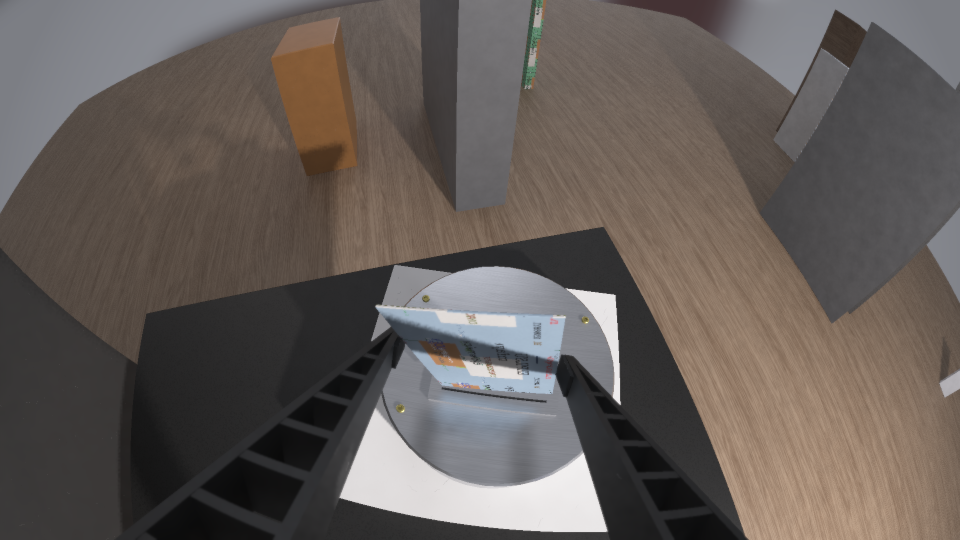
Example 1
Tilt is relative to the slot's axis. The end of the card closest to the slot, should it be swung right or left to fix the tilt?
It should be swung left.

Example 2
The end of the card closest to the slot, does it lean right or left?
It leans right.

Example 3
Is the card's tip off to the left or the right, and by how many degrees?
The right, 9°

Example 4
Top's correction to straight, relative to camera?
5° away from the camera.
